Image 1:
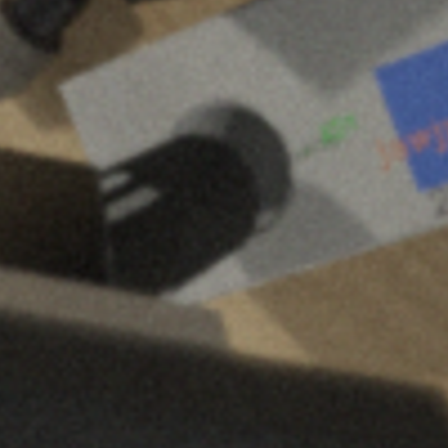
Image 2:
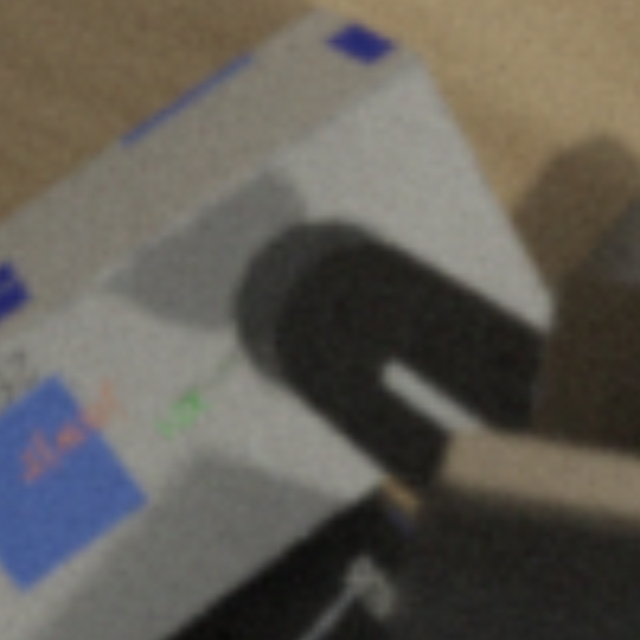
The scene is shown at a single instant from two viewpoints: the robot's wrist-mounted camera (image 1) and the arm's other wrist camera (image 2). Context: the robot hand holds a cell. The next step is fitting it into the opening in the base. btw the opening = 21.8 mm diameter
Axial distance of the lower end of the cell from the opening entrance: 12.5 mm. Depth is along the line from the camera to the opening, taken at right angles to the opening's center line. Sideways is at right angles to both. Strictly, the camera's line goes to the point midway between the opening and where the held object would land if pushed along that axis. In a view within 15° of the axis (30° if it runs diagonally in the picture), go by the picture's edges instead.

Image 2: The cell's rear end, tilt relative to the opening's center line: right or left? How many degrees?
right, 2°
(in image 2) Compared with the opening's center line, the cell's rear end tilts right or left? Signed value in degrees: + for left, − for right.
-2
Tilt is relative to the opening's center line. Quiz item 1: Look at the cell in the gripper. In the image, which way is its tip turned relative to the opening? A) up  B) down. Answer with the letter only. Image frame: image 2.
B
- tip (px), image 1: (200, 196)
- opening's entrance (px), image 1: (228, 169)
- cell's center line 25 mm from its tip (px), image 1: (124, 239)
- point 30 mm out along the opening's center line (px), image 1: (151, 207)
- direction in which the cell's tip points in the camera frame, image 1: [0.56, -0.29, 0.77]
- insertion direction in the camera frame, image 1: [0.54, -0.26, 0.80]
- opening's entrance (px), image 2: (324, 311)
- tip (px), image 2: (359, 330)
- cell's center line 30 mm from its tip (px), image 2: (480, 415)
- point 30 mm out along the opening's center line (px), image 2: (425, 401)
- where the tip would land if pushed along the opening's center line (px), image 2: (321, 296)
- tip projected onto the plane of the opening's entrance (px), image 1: (230, 181)
